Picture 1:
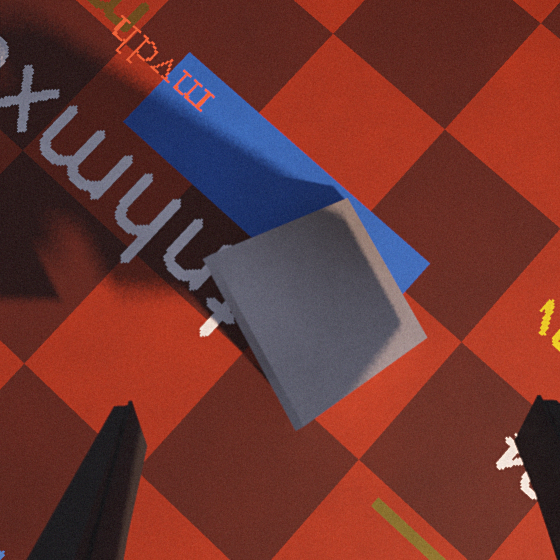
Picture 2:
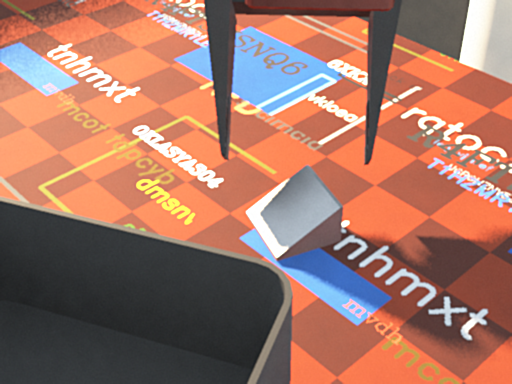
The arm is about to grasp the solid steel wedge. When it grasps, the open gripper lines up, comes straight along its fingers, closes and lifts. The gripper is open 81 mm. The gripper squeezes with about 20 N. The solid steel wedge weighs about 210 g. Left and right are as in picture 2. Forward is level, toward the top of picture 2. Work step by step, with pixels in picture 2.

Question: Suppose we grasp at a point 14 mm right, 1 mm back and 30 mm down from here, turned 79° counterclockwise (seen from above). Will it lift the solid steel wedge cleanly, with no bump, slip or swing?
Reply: Open fingertips: [302, 244] and [330, 163]
Their height above the table: 0 mm
Way in: a finger hits the solid steel wedge at [273, 231].
Answer: No
